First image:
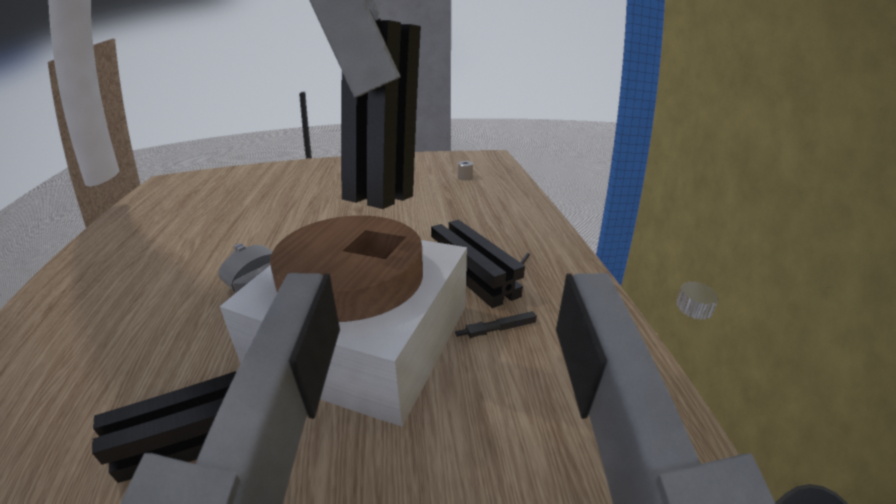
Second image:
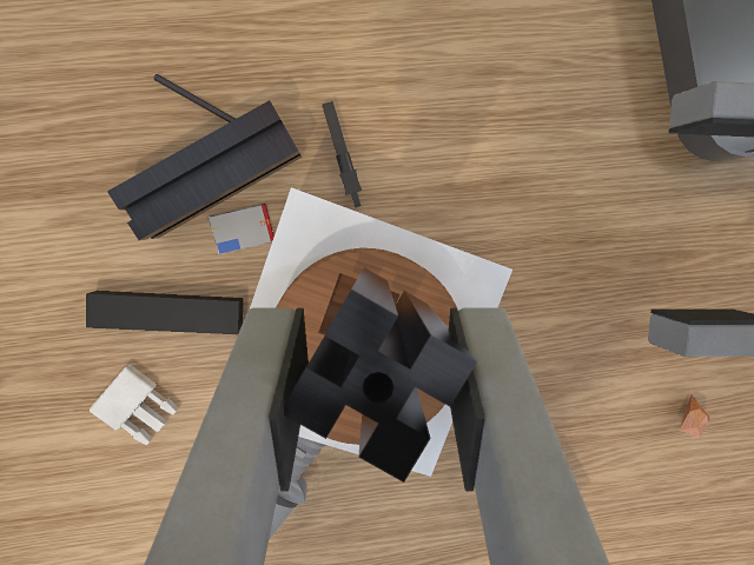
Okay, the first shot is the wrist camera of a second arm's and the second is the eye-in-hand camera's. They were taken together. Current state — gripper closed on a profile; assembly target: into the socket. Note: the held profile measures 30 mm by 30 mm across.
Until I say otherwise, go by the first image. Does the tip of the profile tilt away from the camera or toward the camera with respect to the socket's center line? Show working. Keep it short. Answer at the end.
If it were straight, the profile would be seen about 68° from end-on
It's seen about 73° from end-on
Its back end leans 73 - 68 = 5° away from the camera, so its tip points toward the camera
Answer: toward
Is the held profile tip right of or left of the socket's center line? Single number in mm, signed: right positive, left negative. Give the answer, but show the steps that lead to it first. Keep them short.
Tip at [377, 197], socket at [374, 243]
Gap along the axis ≈ 33.5 mm
Pushed straight in, it lands at [381, 248]
Its miss has a component of 6.5 px right
Scale that way ≈ 1.59 px/mm
Offset = 6.5 / 1.59 = 4.1 mm
Answer: 4.1
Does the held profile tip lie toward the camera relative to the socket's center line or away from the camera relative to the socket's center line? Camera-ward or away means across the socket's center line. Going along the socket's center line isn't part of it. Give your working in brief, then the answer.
Tip at [377, 197], socket at [374, 243]
Gap along the axis ≈ 33.5 mm
Pushed straight in, it lands at [381, 248]
Its miss has a component of 5.0 px toward the camera
Scale that way ≈ 0.75 px/mm
Offset = 5.0 / 0.75 = 6.7 mm
Answer: toward
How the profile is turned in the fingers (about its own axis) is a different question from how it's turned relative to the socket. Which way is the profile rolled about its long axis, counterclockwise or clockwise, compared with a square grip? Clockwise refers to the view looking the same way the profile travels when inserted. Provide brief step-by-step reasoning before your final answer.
Across its tip, its midline runs from [358, 193] to [398, 202]
Square in the fingers, that would run from [352, 197] to [403, 198]
So it's rolled about 30° clockwise
Answer: clockwise
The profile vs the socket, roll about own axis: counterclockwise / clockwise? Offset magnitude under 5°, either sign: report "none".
clockwise
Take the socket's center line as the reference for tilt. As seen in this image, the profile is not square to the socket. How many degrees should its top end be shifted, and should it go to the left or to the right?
4 degrees, to the left
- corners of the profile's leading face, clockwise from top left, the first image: [341, 199], [373, 188], [413, 196], [382, 209]
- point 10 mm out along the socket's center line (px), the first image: [373, 229]
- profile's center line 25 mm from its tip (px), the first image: [378, 155]
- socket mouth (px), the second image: [359, 313]
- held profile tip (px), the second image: [377, 316]
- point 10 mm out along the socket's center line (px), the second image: [360, 317]
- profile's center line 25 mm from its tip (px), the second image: [377, 327]
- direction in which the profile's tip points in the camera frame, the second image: [0.00, -0.08, 1.00]
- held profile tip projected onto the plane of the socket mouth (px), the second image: [371, 302]
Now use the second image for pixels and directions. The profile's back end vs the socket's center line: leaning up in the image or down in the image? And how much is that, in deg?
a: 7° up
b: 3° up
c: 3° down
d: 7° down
b
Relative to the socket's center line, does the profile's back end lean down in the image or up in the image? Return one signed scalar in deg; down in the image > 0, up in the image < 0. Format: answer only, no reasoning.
-3
